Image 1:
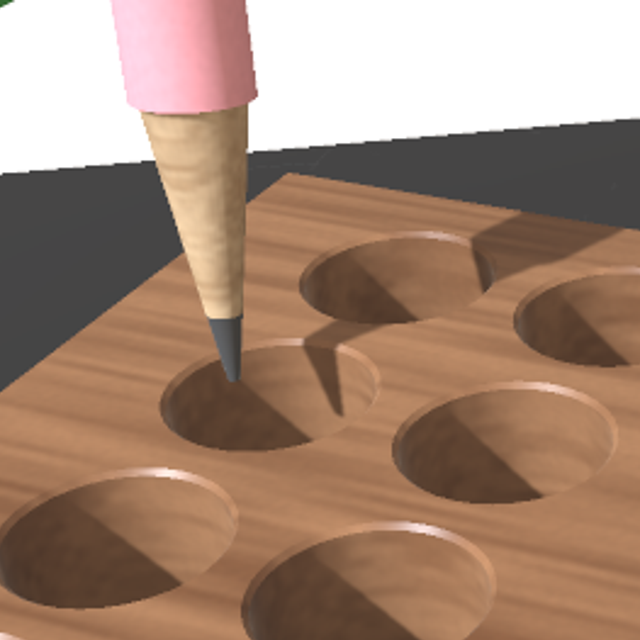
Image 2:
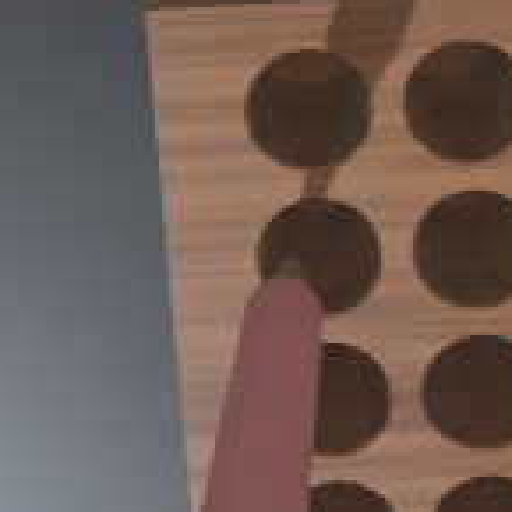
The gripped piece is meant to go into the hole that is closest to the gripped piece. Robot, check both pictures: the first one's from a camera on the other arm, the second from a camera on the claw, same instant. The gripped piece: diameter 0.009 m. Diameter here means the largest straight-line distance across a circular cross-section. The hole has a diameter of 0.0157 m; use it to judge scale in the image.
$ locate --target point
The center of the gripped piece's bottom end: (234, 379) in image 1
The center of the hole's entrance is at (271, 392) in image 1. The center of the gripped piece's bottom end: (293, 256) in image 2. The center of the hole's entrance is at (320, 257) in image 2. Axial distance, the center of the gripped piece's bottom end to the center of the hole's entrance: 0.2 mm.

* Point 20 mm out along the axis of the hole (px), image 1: (221, 143)
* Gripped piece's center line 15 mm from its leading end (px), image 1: (205, 185)
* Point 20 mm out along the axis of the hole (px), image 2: (325, 340)
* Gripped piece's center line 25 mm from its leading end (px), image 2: (282, 329)
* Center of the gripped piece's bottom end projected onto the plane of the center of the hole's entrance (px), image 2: (293, 255)
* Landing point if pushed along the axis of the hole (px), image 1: (234, 382)
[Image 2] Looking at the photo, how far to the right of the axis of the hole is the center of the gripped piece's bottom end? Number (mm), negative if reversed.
-3
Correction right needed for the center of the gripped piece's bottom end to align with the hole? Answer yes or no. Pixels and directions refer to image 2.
Yes
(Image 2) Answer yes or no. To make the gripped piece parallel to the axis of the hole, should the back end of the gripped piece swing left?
No
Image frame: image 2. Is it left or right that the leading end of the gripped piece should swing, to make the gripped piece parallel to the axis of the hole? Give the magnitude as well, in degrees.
3 deg left
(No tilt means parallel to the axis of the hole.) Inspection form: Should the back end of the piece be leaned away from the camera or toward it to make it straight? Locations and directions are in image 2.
The back end should be leaned 9° away from the camera.
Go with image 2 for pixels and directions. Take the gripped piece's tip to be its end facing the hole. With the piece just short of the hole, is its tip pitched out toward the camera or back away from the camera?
Back away from the camera
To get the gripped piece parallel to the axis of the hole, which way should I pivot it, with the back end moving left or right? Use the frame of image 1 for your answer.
Left
